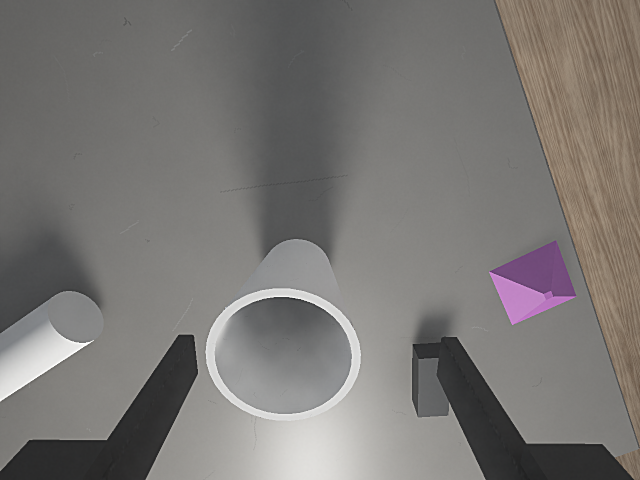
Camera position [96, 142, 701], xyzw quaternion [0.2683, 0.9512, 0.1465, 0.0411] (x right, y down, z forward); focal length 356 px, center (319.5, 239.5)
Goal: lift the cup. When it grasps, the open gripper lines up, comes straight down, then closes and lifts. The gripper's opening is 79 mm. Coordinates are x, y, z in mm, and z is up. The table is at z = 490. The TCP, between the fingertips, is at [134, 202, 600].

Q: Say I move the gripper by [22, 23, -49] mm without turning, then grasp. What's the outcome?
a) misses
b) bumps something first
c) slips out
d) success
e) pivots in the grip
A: d
